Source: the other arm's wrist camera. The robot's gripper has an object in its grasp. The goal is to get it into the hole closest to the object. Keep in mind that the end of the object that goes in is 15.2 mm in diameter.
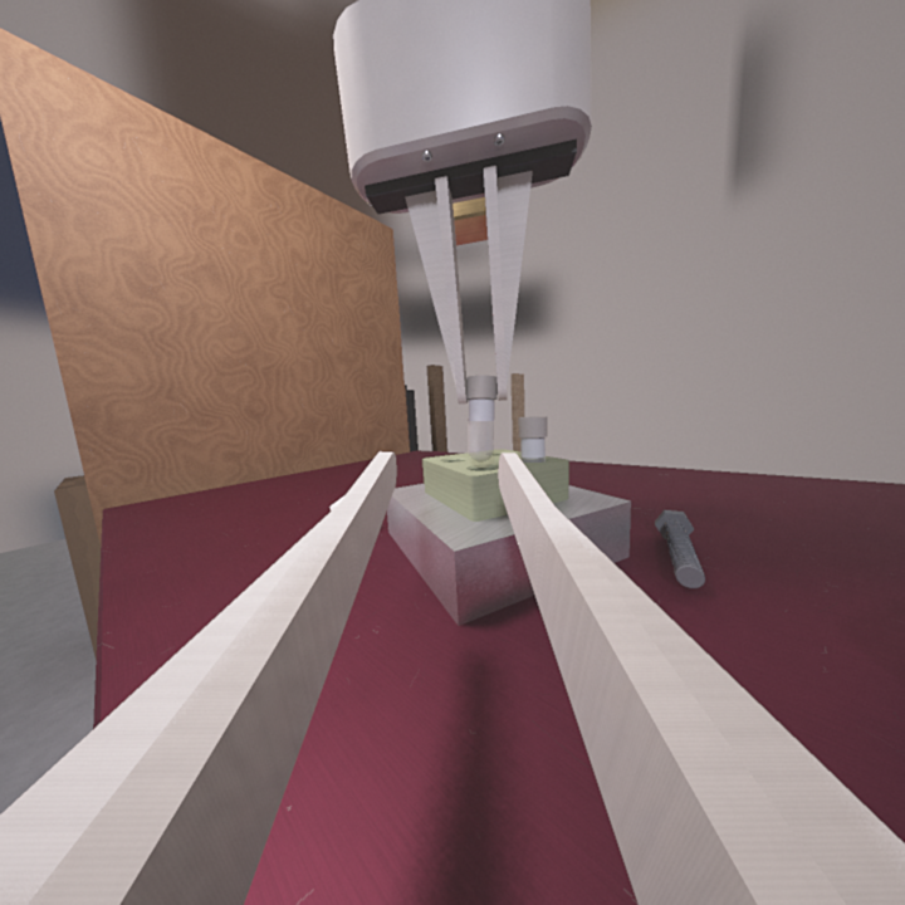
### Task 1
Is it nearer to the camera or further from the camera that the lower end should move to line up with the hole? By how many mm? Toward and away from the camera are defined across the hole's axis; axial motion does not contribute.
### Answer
Can't tell exactly from this view: probably between 3.0 mm nearer and 13.0 mm further. A closer look or another angle would help.

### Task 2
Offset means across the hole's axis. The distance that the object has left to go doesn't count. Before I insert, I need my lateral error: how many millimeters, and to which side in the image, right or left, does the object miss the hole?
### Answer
1.6 mm, left

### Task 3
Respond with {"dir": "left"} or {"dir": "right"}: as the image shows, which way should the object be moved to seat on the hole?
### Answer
{"dir": "right"}

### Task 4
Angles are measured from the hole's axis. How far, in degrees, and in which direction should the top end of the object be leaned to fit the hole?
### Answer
4° to the left

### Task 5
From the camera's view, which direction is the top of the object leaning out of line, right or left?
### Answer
Right
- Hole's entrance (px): (483, 467)
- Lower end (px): (480, 461)
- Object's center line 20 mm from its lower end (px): (481, 428)
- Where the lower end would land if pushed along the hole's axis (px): (480, 467)
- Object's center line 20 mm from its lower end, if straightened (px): (479, 428)
